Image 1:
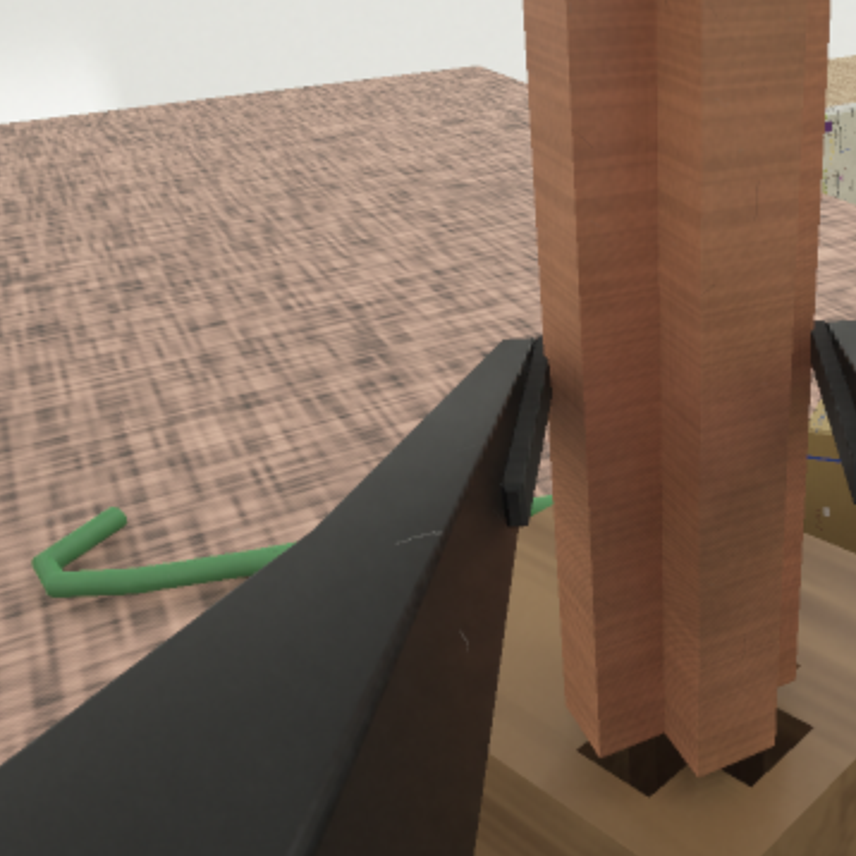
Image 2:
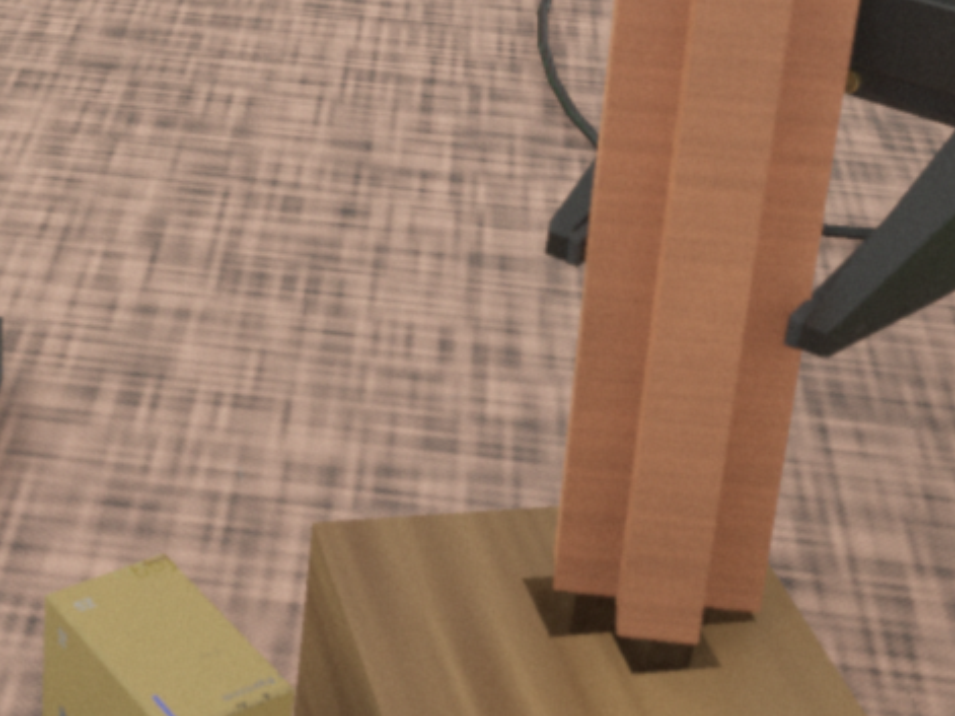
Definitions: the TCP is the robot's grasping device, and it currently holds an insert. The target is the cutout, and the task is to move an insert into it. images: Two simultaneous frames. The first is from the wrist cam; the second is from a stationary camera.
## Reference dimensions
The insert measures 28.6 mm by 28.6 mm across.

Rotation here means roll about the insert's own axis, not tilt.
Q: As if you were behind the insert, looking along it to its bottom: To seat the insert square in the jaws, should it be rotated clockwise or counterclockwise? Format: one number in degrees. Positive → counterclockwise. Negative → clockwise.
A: -26.6
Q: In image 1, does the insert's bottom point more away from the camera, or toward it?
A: away
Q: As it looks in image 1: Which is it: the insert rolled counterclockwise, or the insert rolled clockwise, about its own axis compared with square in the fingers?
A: counterclockwise
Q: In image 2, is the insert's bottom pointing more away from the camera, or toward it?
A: away
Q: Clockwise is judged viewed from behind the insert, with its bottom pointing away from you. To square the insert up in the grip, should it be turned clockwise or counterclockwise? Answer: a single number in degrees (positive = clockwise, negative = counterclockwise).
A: 26.6
